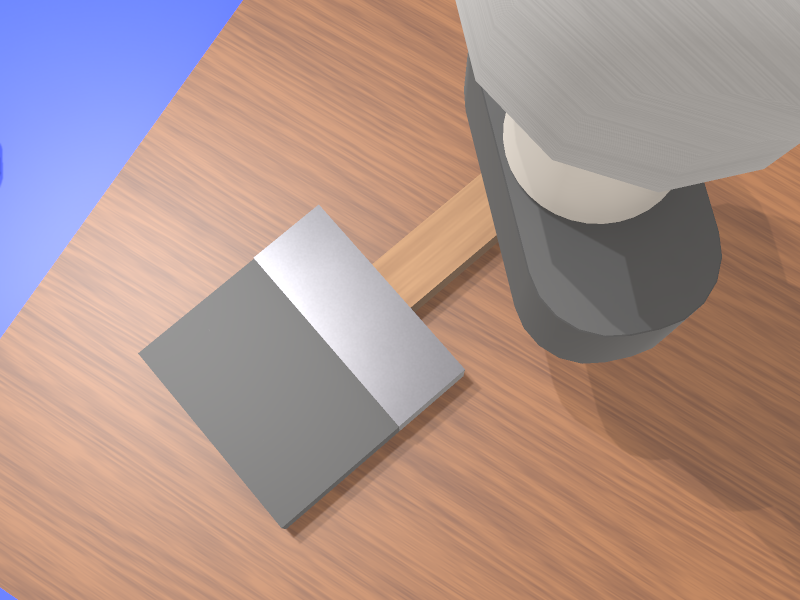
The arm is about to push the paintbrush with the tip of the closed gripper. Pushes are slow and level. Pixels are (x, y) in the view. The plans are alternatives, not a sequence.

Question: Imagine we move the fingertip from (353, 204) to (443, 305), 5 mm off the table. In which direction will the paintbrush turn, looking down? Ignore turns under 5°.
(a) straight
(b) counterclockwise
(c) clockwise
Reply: c

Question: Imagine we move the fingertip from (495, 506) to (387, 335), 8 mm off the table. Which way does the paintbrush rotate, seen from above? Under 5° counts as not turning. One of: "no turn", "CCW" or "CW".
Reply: no turn

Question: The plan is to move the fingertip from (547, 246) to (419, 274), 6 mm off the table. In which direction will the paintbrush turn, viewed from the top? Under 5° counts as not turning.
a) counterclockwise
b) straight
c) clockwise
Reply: a

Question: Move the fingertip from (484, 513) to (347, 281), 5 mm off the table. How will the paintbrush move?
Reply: It slides along with almost no turn.

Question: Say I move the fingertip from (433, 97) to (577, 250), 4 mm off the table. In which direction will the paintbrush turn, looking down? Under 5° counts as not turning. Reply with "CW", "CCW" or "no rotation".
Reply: CW

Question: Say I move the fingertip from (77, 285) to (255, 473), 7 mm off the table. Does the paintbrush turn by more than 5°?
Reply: Yes
